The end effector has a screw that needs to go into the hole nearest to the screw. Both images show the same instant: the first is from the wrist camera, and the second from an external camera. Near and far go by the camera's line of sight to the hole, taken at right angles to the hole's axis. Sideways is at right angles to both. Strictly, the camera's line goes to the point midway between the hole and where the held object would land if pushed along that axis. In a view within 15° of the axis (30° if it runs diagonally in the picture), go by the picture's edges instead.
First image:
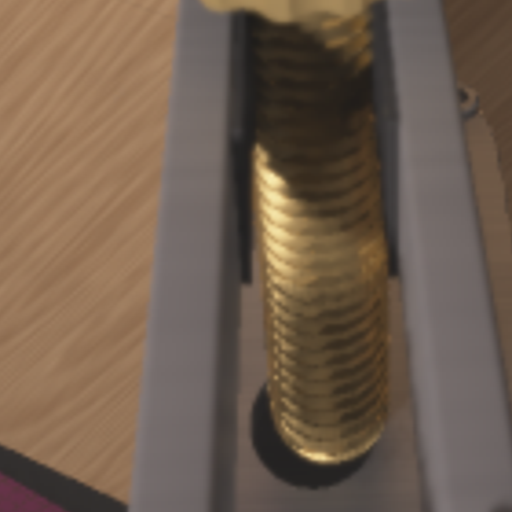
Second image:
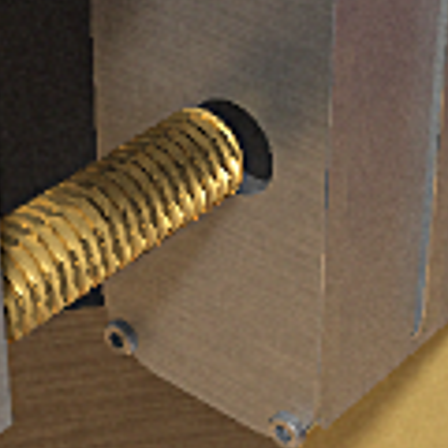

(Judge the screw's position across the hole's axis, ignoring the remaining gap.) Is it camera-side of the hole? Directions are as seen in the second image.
No.

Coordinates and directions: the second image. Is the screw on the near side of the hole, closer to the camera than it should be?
No

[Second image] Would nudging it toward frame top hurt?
Yes

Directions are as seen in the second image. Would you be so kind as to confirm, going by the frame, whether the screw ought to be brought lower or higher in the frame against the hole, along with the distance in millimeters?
Lower, 1.6 mm
